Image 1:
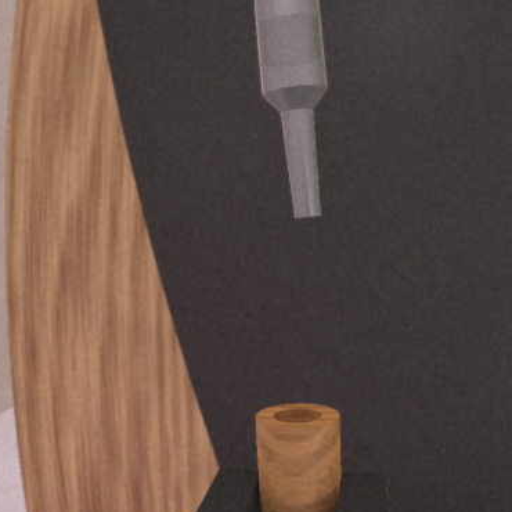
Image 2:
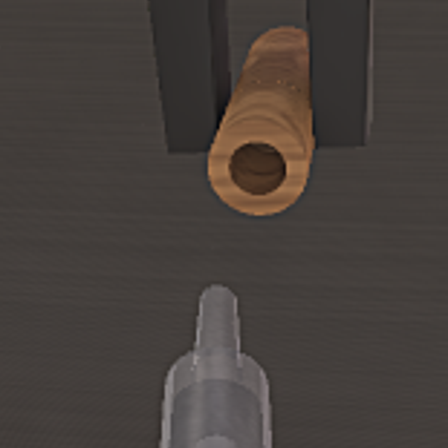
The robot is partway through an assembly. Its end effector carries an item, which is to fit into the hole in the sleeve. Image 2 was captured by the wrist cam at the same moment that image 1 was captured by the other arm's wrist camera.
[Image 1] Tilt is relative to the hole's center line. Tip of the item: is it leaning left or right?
Right.
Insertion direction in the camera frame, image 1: [0.00, 1.00, 0.07]
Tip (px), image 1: [308, 216]
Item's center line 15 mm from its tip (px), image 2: [217, 370]
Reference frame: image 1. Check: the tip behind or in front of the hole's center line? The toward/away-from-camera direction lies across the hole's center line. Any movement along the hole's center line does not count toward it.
Behind
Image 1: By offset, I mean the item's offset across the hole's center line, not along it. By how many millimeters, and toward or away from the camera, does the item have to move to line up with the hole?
3.8 mm toward the camera.
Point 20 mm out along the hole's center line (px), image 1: [294, 284]
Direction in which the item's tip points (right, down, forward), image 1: [0.11, 0.99, 0.04]
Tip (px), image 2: [218, 301]
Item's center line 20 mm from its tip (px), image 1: [294, 87]
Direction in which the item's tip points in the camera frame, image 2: [-0.16, -0.27, 0.95]
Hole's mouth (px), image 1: [297, 415]
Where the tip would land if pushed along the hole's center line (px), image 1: [311, 407]
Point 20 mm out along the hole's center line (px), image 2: [239, 231]
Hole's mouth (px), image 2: [257, 168]
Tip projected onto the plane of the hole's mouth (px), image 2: [247, 199]
